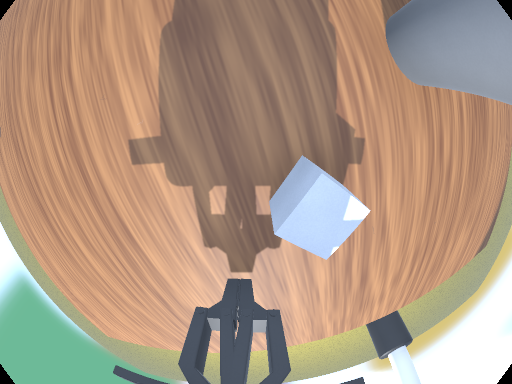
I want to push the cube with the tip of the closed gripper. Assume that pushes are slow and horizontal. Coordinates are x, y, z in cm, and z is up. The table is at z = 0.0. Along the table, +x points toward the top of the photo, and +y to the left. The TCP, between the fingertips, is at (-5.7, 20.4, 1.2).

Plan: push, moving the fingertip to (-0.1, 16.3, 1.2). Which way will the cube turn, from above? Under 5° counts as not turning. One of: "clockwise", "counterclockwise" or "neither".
counterclockwise
